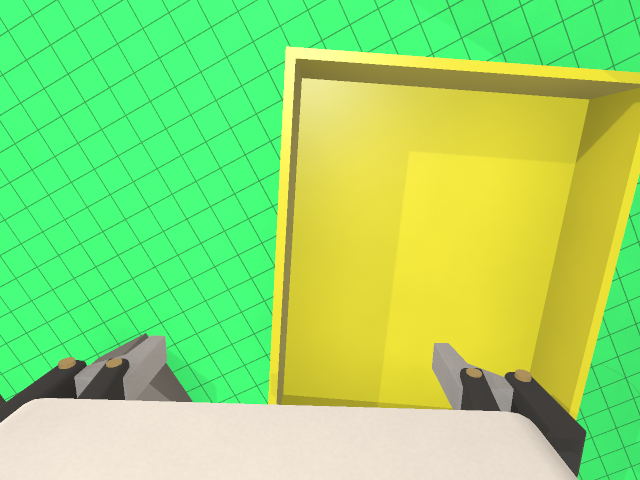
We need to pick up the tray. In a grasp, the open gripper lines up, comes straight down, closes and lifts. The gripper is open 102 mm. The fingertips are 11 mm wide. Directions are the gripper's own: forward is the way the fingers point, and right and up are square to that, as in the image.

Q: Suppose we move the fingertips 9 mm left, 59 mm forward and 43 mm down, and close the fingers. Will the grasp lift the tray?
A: Yes

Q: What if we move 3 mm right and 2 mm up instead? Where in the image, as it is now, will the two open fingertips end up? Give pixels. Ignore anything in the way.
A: [174, 344] and [441, 351]

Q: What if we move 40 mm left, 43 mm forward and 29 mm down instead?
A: [130, 356] and [327, 361]
